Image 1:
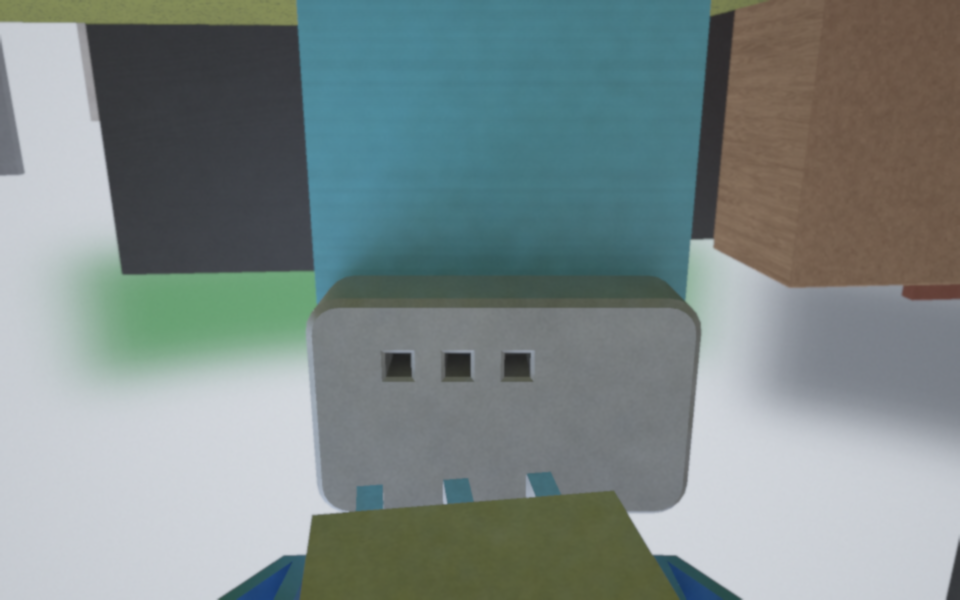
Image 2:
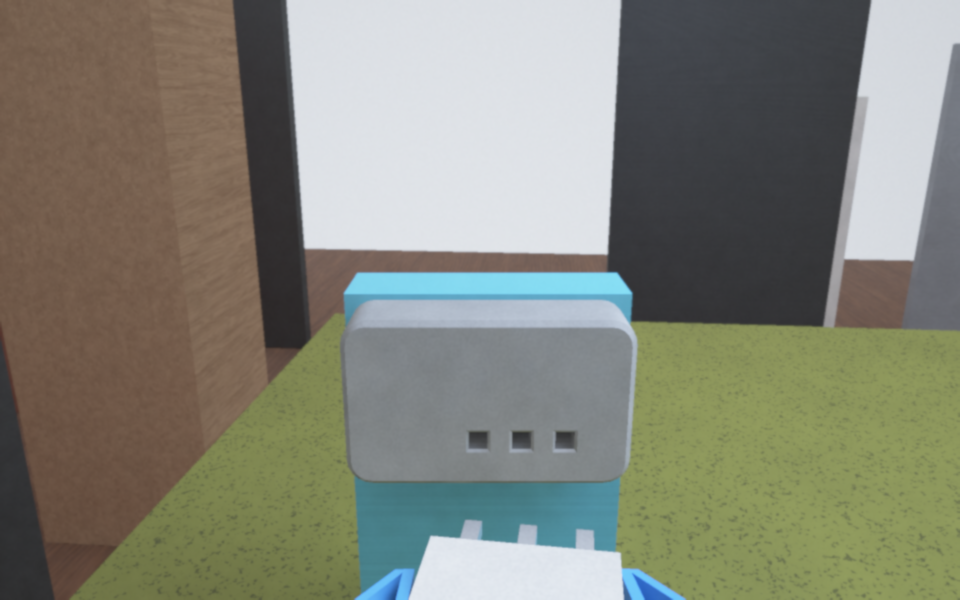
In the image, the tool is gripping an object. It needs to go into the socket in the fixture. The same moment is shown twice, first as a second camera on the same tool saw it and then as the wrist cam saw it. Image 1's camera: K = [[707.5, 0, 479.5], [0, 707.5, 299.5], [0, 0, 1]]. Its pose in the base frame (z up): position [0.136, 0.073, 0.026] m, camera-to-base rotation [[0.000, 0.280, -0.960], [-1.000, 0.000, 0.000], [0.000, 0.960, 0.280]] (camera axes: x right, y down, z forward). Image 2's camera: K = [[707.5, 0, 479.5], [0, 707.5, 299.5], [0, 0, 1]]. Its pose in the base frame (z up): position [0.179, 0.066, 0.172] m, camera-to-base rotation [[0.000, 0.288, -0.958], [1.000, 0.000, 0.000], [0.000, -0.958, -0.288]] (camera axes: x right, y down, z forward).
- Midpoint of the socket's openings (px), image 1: (457, 366)
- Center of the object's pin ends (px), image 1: (455, 489)
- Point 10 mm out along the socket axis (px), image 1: (456, 386)
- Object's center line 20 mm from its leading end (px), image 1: (474, 582)
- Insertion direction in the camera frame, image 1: [0.00, -0.28, 0.96]
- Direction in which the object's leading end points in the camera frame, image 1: [-0.14, -0.28, 0.95]
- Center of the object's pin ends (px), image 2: (528, 532)
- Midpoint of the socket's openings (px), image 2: (521, 441)
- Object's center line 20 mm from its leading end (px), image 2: (520, 595)
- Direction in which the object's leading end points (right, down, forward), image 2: [0.14, -0.28, 0.95]
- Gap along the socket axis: 43.7 mm
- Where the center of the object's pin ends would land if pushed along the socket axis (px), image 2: (518, 436)
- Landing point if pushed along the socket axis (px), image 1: (462, 373)
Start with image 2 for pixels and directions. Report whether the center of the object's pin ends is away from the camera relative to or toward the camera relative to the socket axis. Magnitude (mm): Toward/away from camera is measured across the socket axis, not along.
Toward, 1.6 mm
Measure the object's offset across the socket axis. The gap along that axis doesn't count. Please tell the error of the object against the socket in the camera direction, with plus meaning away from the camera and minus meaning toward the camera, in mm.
-1.6 mm
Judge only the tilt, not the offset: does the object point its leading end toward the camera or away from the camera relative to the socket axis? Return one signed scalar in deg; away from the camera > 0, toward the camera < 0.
1
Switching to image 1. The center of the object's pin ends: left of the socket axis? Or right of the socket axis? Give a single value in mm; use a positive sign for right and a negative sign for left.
1.1
